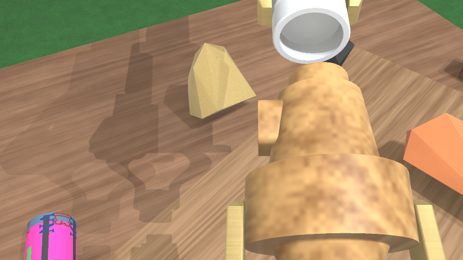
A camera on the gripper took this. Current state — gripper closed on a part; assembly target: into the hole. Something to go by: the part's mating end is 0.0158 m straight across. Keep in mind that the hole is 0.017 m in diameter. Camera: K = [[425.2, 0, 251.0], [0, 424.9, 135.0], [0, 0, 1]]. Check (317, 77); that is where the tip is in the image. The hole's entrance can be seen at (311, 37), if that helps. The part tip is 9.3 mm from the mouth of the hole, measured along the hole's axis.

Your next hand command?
Swing the part's tail end 11 deg toward the viewer, pivoting on its tip. Shift the part 1 mm to the left and 6 mm toward the viewer. Then push it straight in.
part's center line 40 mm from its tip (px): (327, 228)
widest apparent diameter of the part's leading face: 57 px
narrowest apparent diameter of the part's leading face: 28 px
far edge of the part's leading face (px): (319, 90)
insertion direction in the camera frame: [0.01, -0.83, 0.56]
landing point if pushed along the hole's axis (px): (314, 52)
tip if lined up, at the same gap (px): (313, 63)
